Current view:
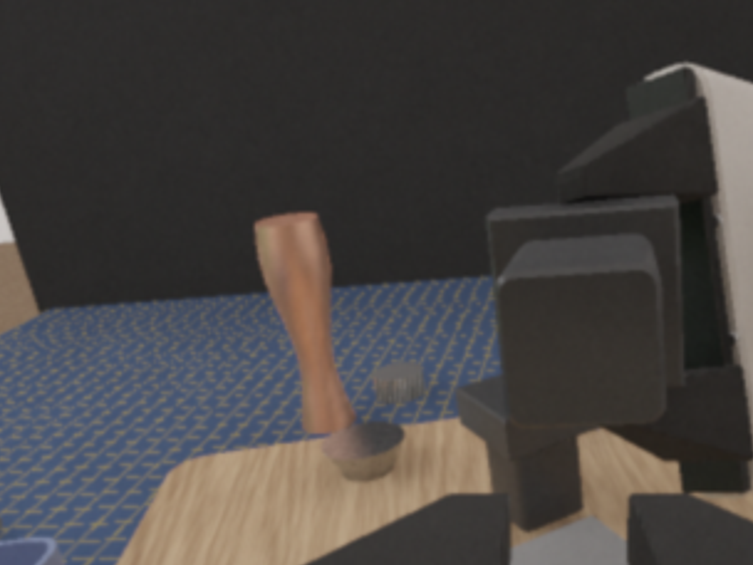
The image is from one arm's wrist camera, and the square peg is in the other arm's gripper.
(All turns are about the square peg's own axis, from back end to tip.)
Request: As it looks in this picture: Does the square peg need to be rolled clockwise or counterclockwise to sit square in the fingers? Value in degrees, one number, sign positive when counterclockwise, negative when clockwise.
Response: 5
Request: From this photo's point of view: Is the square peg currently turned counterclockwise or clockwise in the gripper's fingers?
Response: clockwise
